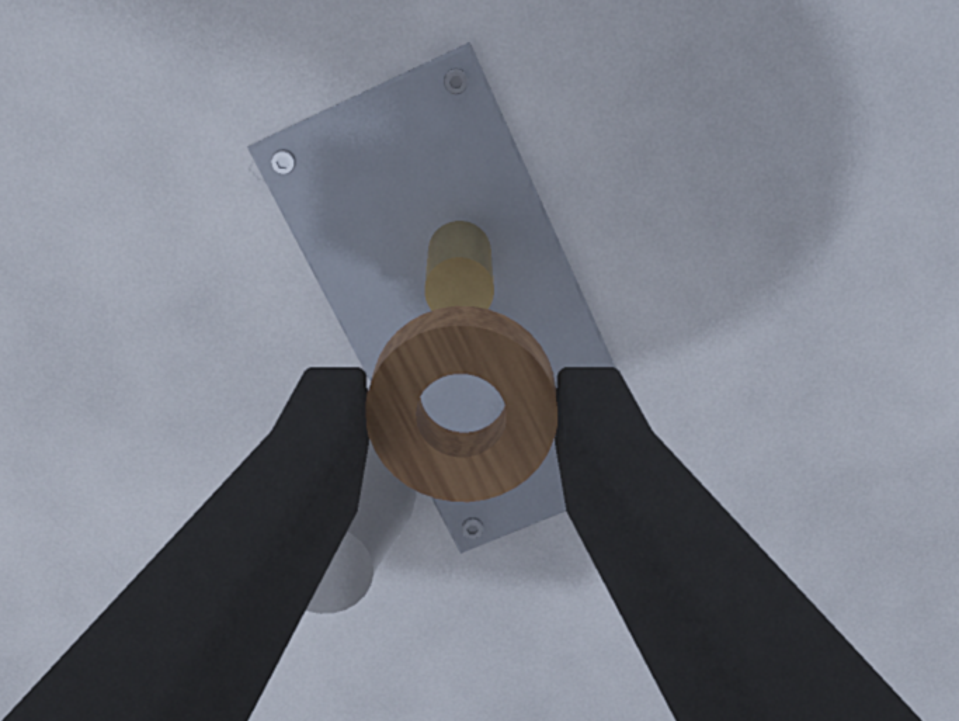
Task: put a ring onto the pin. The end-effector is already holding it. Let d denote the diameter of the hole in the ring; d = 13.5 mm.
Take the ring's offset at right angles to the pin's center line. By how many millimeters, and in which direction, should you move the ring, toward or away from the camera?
3.1 mm toward the camera

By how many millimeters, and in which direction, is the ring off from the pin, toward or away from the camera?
3.1 mm away from the camera

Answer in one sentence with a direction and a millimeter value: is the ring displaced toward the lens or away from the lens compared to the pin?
It is displaced 3.1 mm away from the lens.

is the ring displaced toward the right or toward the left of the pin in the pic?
toward the right

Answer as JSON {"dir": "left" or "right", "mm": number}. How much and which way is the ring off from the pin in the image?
{"dir": "right", "mm": 0.7}

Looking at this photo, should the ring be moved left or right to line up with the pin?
It should be moved left.
